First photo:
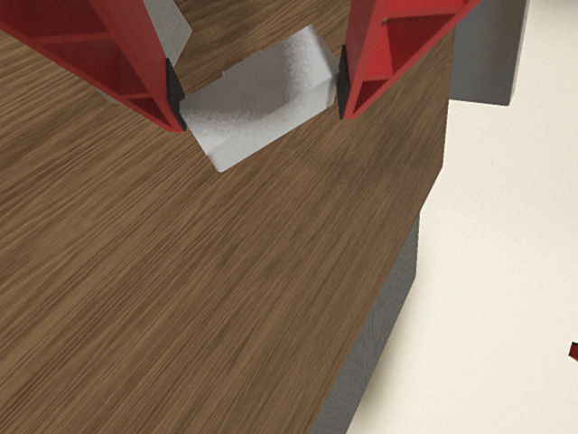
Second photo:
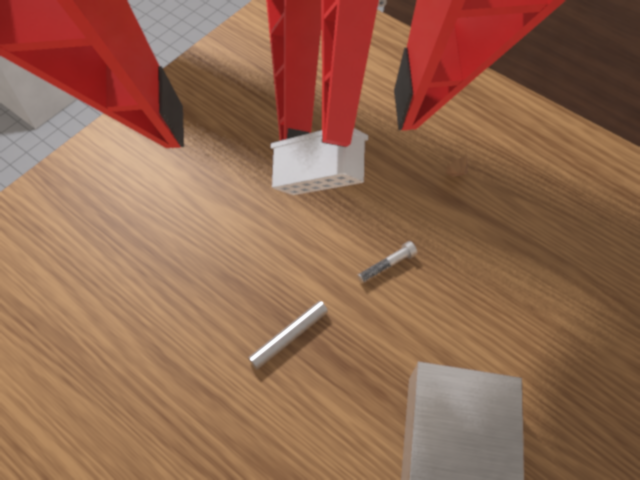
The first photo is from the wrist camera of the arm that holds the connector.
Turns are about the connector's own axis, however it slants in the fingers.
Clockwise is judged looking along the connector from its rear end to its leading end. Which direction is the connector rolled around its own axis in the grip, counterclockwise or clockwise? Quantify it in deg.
Counterclockwise, 28 degrees
